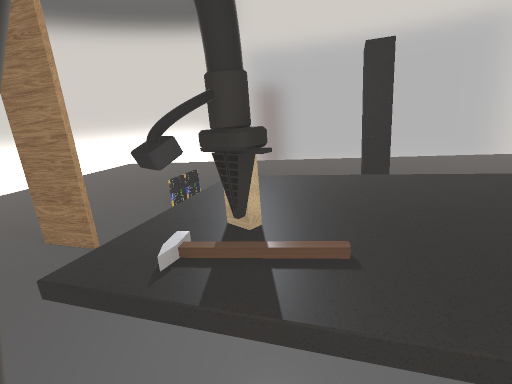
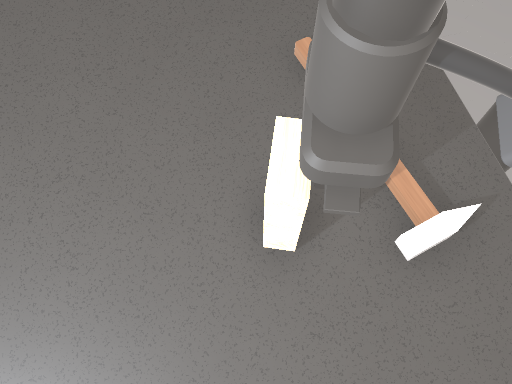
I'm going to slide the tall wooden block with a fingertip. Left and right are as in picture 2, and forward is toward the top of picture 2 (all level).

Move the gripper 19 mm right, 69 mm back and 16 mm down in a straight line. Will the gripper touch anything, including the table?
No.
